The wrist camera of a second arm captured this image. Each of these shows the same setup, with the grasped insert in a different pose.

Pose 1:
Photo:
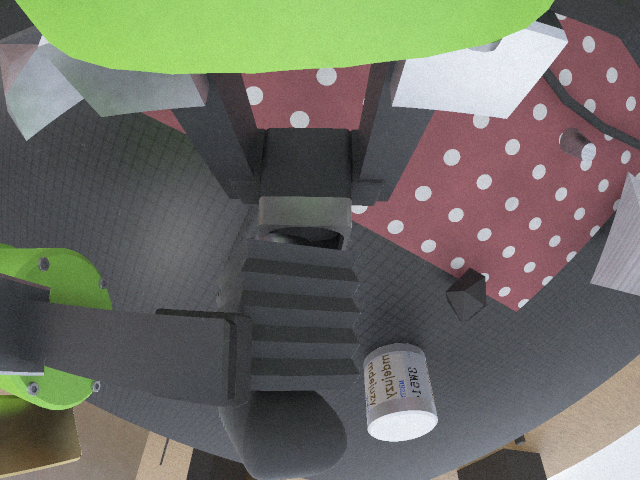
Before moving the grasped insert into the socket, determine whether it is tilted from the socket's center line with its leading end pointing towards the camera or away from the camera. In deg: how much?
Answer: 0 degrees
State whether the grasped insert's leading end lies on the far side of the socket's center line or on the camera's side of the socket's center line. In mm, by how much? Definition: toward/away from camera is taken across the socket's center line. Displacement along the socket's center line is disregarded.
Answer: far side, 1.1 mm
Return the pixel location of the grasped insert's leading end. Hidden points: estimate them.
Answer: x=274, y=248
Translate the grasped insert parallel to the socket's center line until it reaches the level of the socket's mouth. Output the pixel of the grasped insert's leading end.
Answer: x=274, y=245

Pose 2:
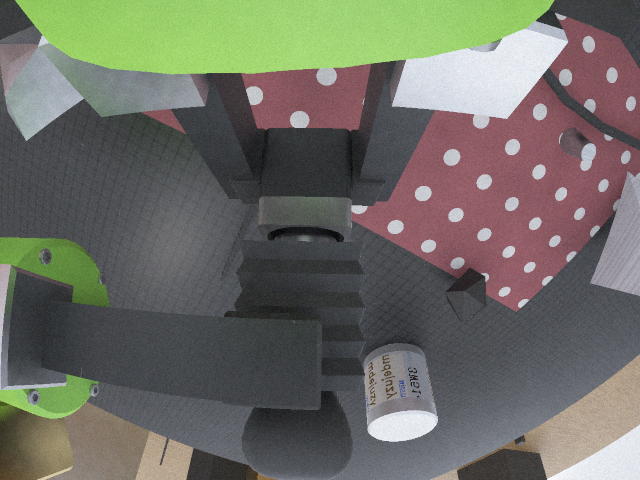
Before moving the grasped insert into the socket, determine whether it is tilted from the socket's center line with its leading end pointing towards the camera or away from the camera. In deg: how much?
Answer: 0 degrees
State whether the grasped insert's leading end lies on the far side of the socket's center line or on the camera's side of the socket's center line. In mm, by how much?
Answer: 0.0 mm
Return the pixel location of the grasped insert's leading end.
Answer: x=306, y=247
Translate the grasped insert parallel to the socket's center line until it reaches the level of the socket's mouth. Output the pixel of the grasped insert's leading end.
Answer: x=306, y=246

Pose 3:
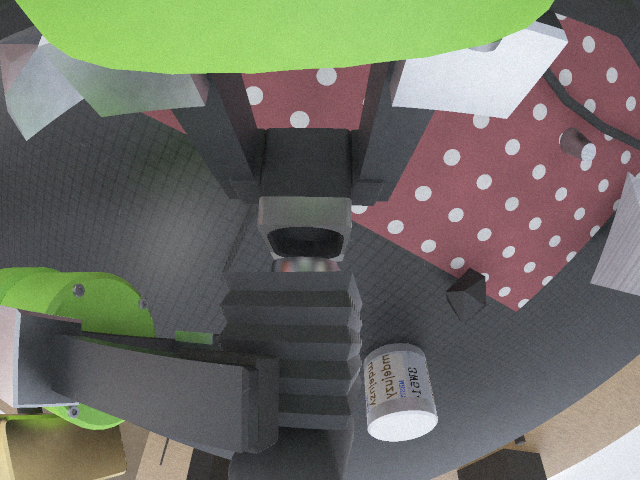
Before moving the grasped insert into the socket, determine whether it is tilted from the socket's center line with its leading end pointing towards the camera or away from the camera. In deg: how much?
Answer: 0 degrees
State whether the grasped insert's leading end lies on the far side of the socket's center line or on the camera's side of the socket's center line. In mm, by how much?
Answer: camera's side, 3.3 mm
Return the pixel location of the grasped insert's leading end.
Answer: x=309, y=269
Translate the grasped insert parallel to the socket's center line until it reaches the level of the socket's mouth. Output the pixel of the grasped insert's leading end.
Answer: x=310, y=243

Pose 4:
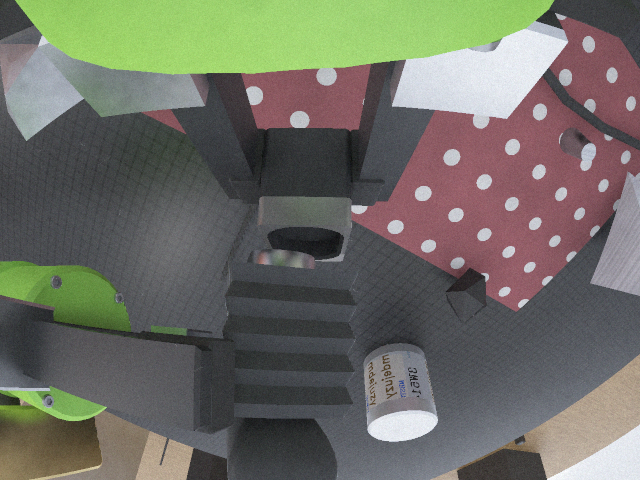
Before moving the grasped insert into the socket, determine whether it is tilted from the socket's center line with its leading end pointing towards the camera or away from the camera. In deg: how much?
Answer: towards, 2 degrees
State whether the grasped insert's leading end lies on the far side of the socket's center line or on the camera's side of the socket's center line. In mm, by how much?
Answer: camera's side, 2.5 mm
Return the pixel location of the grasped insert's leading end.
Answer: x=278, y=261
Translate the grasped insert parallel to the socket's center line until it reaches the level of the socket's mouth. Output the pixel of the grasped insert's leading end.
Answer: x=279, y=242

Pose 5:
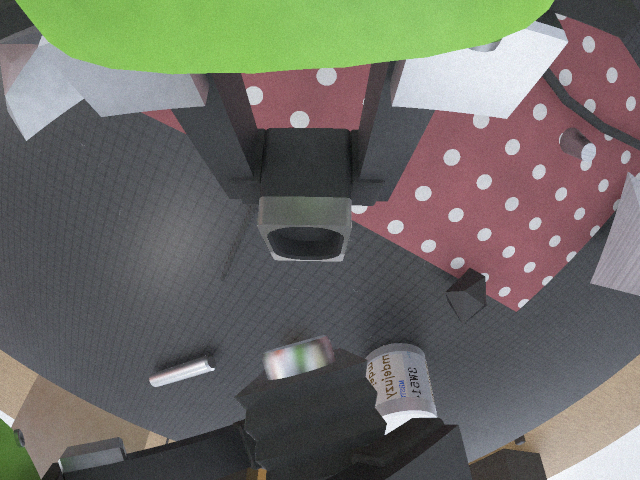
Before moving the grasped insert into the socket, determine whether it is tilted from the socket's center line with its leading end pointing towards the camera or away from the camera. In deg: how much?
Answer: towards, 1 degree
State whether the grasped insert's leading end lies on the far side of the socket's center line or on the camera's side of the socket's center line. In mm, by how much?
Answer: camera's side, 2.8 mm
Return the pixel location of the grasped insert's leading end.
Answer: x=295, y=343
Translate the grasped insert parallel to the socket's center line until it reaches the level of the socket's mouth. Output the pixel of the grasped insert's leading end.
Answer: x=298, y=243

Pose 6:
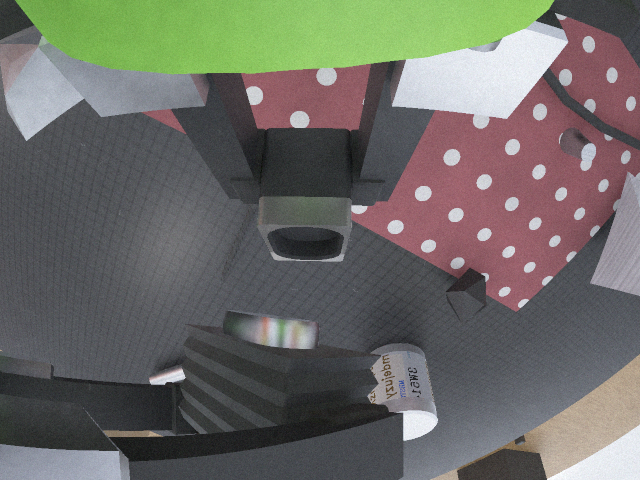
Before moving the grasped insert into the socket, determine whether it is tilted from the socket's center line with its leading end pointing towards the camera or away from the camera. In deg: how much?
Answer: towards, 6 degrees
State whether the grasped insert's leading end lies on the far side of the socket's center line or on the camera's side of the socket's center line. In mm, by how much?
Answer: camera's side, 3.7 mm
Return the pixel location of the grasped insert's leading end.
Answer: x=269, y=316
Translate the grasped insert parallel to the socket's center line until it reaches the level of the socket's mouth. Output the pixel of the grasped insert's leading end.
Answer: x=273, y=241

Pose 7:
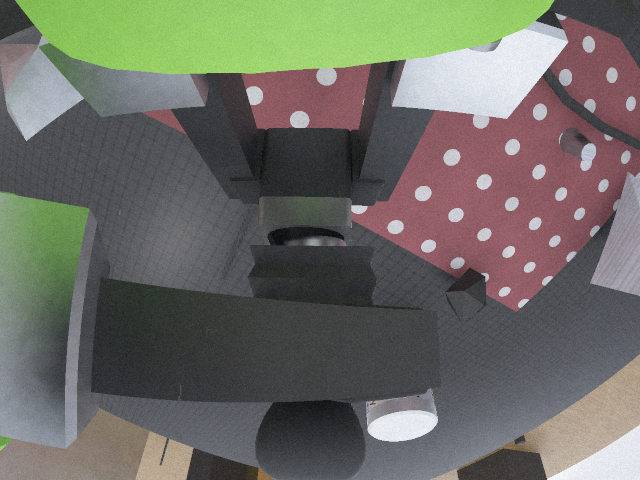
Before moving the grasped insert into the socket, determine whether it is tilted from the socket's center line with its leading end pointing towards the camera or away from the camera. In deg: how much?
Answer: 0 degrees
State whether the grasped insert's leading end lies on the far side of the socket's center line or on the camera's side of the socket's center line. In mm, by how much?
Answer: camera's side, 0.2 mm
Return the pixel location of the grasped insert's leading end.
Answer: x=315, y=250
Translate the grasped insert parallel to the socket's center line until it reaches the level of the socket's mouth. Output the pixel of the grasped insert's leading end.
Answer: x=315, y=246

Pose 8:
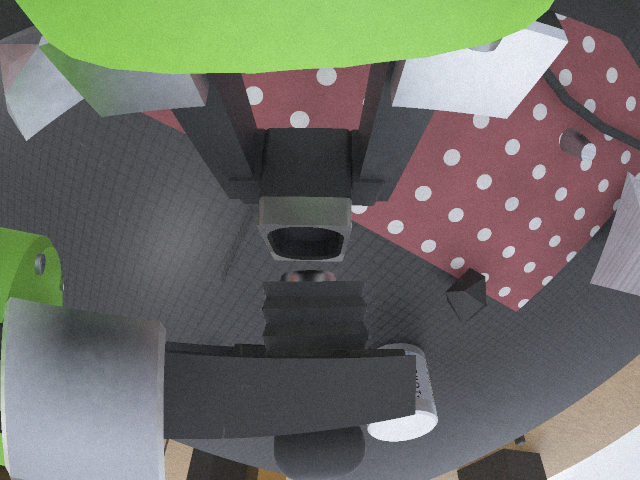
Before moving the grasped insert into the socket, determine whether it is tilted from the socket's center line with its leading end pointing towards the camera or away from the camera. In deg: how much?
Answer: away, 3 degrees
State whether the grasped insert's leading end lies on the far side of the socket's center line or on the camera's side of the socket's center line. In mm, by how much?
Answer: far side, 17.6 mm
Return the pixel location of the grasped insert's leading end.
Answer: x=306, y=281
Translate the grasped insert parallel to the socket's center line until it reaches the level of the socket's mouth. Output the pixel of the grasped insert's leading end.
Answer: x=306, y=260
